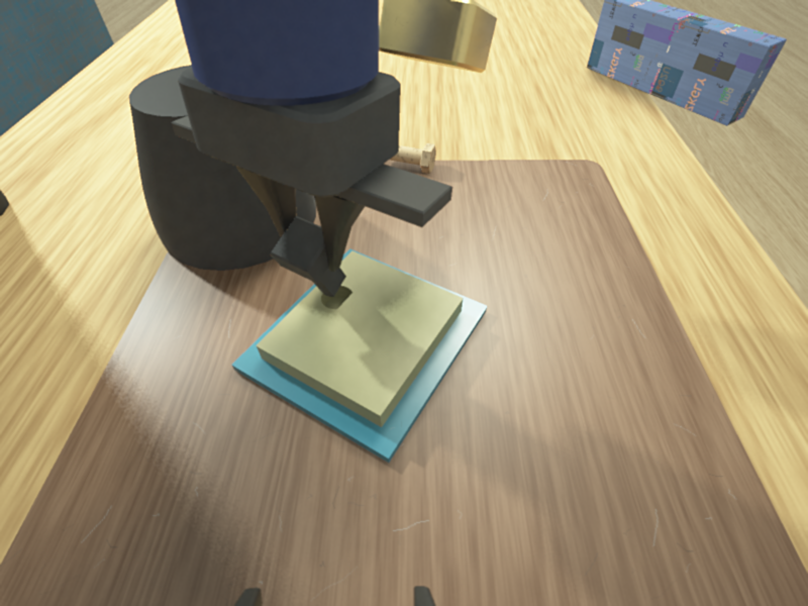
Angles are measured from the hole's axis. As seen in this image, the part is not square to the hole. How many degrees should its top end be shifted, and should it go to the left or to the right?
14.1 degrees, to the right
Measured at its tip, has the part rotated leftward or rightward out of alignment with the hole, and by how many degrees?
Rightward, 14.1°
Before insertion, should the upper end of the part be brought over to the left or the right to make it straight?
right
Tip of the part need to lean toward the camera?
Yes
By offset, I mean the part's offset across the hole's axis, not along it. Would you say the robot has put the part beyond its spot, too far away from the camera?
Yes
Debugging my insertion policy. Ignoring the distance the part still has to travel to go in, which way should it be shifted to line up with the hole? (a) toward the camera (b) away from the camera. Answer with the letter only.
a
